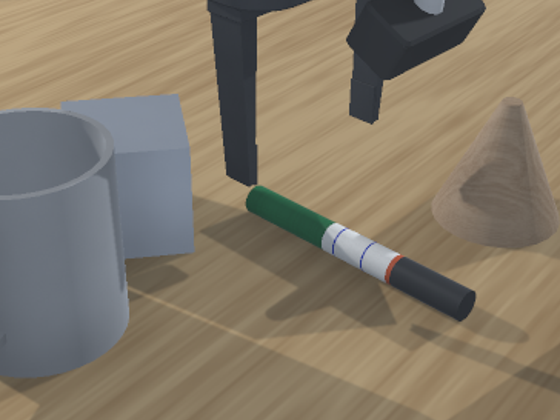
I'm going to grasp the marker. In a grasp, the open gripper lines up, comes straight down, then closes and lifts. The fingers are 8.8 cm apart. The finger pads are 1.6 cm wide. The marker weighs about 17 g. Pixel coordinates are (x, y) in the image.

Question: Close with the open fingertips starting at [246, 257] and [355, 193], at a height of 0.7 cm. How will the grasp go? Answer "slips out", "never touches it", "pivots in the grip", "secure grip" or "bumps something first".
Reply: secure grip
